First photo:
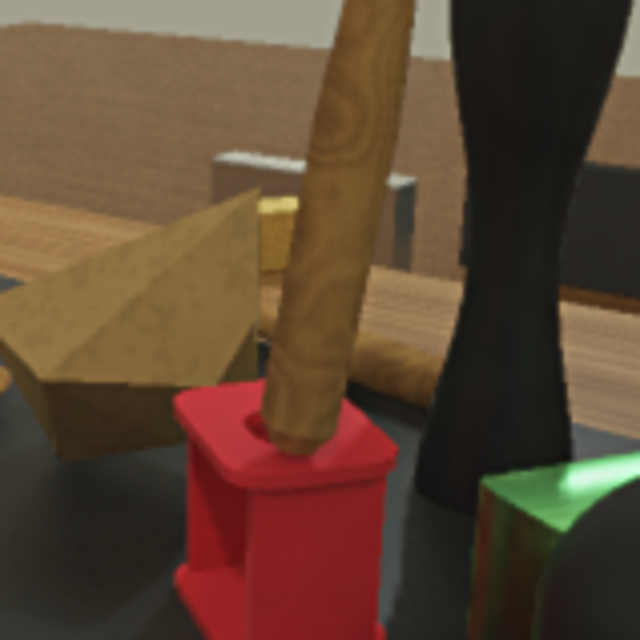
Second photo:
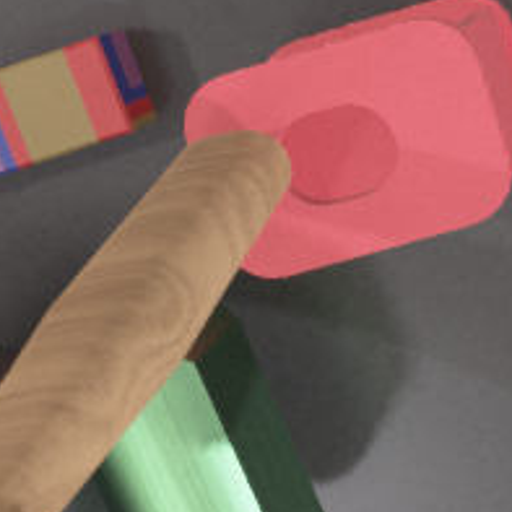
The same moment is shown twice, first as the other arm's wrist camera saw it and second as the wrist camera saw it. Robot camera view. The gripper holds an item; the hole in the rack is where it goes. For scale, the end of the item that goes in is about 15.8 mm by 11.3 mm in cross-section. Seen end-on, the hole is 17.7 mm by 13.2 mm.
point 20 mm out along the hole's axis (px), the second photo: [295, 189]
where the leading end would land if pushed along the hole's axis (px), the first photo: [292, 454]
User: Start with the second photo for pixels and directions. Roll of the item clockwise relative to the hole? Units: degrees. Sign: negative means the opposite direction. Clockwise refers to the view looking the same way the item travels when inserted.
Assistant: 5
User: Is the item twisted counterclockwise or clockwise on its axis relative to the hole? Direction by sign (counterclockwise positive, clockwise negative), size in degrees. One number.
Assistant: -5
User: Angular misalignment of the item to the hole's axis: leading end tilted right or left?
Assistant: left
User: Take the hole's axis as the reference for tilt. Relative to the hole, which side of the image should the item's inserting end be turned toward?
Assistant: Right
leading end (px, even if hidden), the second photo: [241, 160]
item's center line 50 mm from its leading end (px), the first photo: [355, 129]
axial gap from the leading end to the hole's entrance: 0.2 cm
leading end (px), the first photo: [292, 444]
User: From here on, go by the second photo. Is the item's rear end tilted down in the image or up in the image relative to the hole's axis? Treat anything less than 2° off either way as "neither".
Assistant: down
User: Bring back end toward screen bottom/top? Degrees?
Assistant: Toward screen top, 9°
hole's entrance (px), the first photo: [285, 426]
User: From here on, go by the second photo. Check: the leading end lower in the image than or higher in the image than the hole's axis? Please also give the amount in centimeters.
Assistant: lower, 0.1 cm
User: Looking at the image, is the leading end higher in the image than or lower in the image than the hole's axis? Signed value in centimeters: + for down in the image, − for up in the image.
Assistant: 0.1
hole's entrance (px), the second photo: [336, 155]
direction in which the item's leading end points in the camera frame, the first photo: [-0.14, 0.90, 0.41]
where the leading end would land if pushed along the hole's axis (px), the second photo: [246, 157]
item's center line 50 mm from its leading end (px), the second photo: [115, 336]
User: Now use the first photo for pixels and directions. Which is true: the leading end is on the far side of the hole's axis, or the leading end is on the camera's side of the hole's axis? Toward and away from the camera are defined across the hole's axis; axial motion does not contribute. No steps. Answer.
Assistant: camera's side
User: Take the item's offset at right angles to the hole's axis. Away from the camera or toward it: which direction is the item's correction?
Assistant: Away from the camera.
